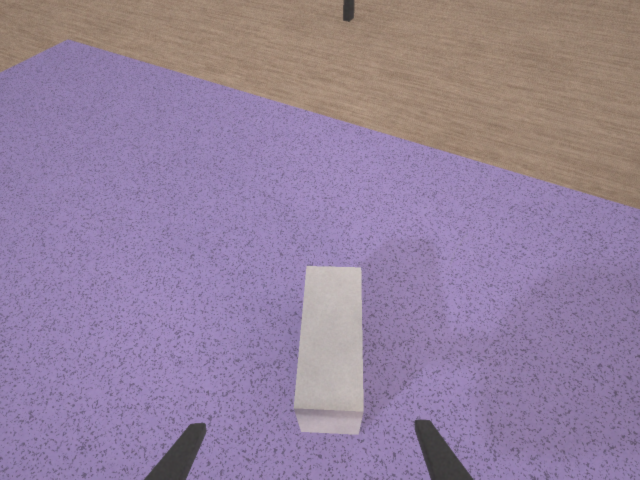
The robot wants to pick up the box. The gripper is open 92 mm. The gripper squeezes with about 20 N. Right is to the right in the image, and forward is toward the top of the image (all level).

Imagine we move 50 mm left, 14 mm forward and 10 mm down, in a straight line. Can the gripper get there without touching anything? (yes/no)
no

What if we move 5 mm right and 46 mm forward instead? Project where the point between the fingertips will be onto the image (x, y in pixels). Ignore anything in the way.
(320, 329)

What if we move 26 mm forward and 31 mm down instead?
(313, 387)

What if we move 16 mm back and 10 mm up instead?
(307, 463)

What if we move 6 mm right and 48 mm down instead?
(325, 447)

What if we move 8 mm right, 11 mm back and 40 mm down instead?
(329, 468)

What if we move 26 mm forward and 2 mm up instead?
(310, 366)
